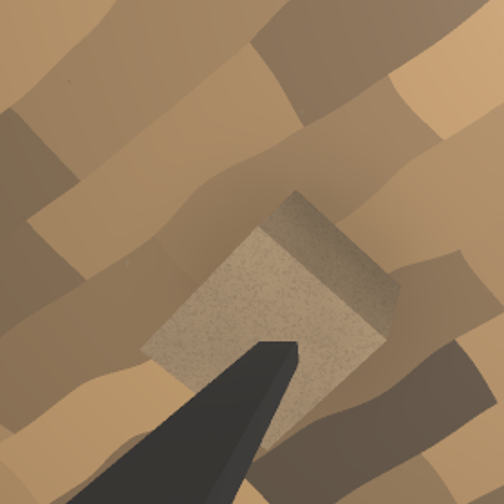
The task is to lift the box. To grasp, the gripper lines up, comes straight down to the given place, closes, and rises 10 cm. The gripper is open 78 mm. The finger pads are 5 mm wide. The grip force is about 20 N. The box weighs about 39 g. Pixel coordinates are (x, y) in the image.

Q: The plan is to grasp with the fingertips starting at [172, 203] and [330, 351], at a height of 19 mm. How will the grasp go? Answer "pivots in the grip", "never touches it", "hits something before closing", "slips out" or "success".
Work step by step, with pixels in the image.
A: Way in: a finger hits the box at [318, 386].
Answer: hits something before closing
